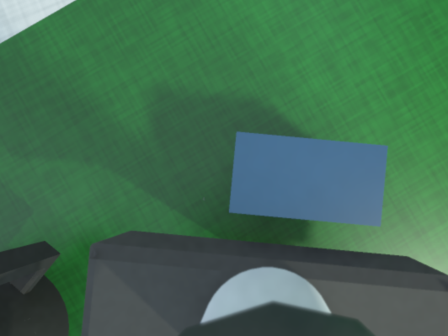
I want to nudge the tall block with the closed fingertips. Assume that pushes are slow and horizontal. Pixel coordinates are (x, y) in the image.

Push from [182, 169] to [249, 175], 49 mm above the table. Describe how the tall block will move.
It slides along with almost no turn.
